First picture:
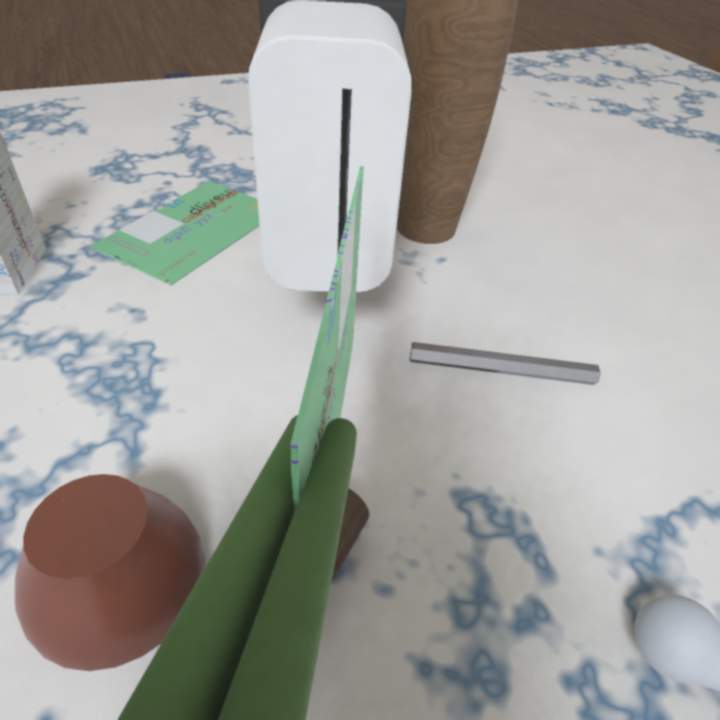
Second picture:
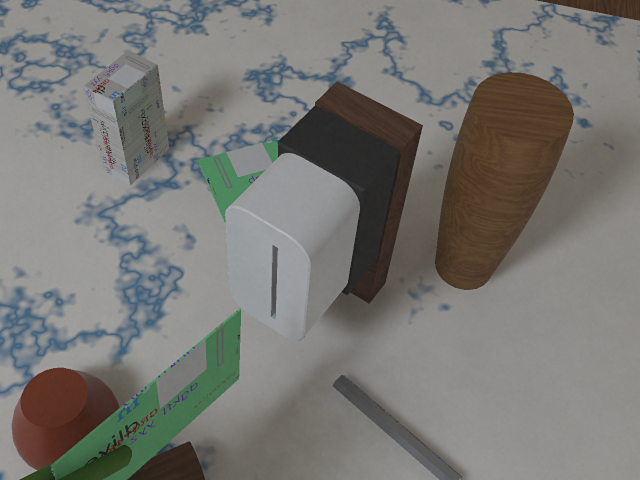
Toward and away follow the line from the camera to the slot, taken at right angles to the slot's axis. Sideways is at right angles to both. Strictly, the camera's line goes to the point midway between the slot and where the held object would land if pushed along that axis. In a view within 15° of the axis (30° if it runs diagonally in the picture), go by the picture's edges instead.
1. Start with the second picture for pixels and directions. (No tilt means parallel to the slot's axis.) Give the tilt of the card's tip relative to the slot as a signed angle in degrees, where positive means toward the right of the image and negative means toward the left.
+8°
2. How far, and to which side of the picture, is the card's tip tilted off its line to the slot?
8° to the right
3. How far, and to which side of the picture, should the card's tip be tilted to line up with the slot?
8° to the left
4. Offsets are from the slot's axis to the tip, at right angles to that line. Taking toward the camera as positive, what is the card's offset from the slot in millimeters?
-5.4 mm
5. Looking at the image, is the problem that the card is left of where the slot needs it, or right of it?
It's right of it.
